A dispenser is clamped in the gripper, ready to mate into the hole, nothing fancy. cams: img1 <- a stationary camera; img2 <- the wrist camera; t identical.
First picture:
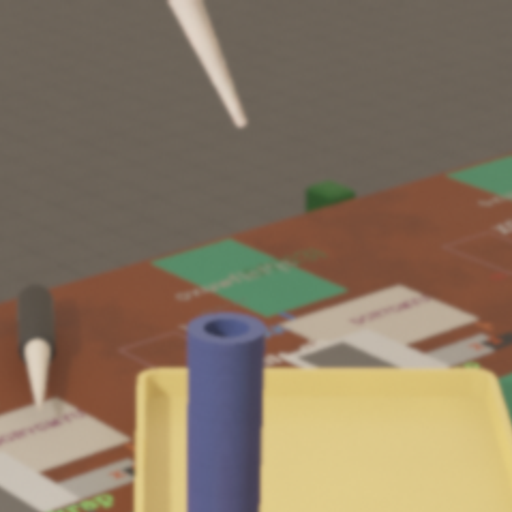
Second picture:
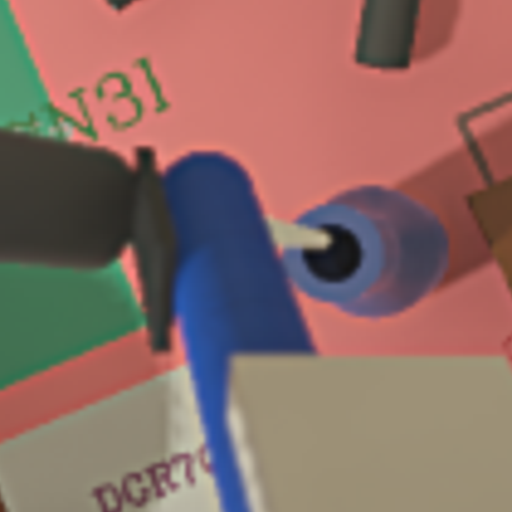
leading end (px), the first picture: (242, 124)
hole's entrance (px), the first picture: (226, 328)
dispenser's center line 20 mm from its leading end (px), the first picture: (198, 28)
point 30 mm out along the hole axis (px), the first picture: (229, 182)
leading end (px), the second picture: (323, 239)
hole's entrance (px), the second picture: (332, 253)
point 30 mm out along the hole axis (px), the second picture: (311, 254)
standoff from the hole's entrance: 40 mm
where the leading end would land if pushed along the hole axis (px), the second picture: (350, 240)
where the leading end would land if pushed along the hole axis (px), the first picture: (238, 323)
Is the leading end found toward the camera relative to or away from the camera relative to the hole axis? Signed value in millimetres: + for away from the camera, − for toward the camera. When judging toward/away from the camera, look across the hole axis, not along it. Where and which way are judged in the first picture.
3
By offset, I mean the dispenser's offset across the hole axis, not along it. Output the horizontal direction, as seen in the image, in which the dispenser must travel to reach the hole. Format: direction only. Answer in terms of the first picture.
left
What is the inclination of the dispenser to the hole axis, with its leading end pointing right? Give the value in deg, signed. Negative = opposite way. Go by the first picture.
25
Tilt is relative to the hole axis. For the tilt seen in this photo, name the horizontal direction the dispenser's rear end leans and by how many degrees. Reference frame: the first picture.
Left, 25°
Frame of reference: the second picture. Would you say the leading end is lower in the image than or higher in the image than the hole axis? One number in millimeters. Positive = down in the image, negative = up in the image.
-2
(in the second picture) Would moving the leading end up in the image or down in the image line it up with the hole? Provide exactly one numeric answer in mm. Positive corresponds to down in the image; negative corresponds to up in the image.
2
